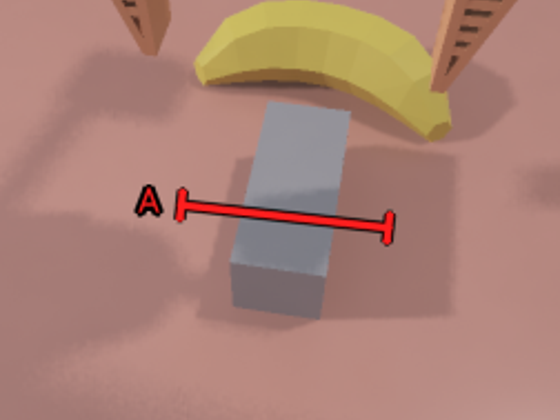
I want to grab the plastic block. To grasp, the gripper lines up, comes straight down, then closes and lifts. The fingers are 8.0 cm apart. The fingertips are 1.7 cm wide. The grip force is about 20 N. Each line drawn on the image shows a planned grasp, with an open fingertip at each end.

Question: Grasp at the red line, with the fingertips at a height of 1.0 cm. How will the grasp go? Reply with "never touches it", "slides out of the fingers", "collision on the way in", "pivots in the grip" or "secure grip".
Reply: secure grip
